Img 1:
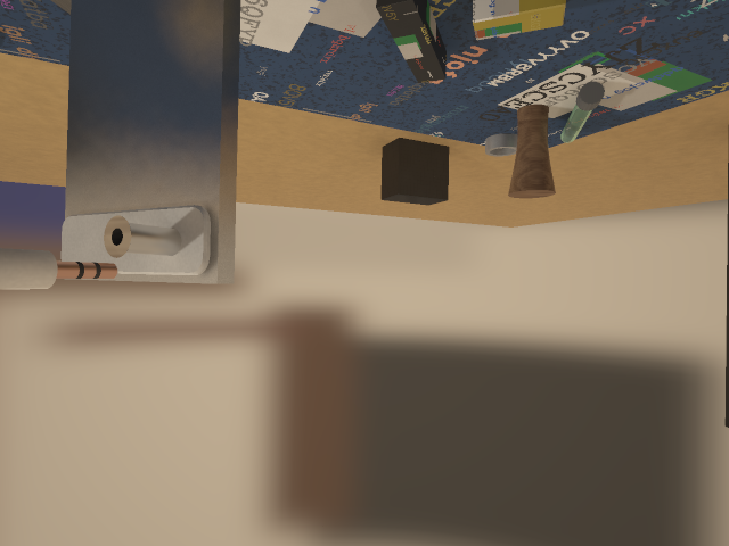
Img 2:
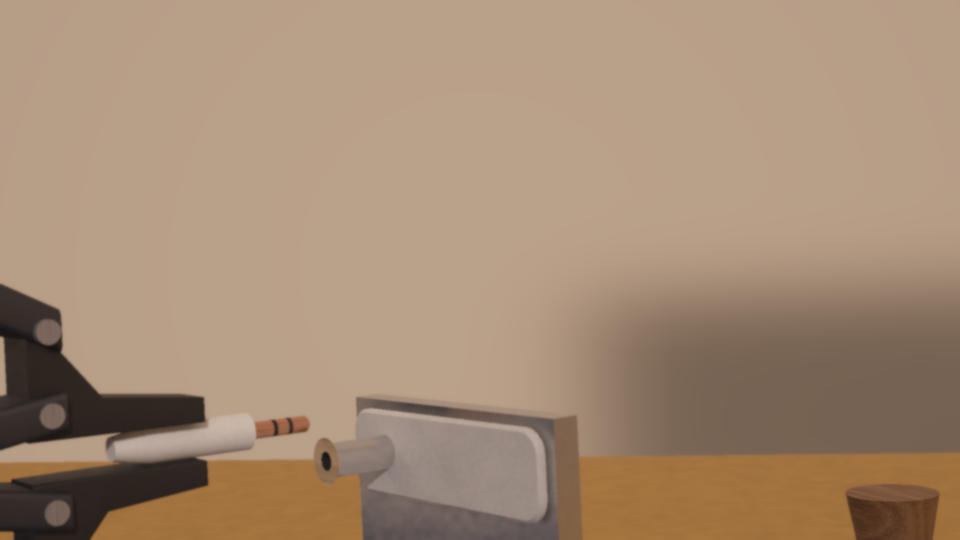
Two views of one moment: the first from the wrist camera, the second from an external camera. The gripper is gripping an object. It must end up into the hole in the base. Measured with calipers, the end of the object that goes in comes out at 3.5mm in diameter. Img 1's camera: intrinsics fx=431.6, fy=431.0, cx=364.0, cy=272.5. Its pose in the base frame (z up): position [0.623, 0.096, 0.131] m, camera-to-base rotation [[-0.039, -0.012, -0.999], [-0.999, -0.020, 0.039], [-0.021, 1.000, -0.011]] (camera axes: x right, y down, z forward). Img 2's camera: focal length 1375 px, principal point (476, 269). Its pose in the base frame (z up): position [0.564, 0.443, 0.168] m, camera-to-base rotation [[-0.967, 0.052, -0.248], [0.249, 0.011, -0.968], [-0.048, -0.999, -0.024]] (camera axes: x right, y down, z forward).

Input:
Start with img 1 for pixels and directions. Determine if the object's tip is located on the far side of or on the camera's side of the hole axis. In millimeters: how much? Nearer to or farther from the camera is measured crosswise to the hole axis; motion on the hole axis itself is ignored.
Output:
camera's side, 3 mm

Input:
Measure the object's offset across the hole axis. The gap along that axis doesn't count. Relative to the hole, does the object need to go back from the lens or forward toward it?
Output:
Back from the lens, 3 mm.

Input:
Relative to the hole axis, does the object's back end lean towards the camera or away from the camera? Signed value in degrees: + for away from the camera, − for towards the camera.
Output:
-0.9
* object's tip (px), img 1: (114, 271)
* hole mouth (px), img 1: (117, 236)
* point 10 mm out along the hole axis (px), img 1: (72, 232)
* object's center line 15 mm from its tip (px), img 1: (40, 269)
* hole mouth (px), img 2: (326, 461)
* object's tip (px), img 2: (306, 423)
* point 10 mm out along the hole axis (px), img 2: (284, 468)
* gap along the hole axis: 2 mm
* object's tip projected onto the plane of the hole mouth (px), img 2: (316, 422)
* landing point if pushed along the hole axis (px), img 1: (124, 271)

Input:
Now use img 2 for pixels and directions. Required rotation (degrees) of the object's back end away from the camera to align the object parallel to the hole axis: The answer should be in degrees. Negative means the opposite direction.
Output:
-0.8

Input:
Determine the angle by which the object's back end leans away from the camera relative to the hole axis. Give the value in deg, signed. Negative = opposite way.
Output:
0.8
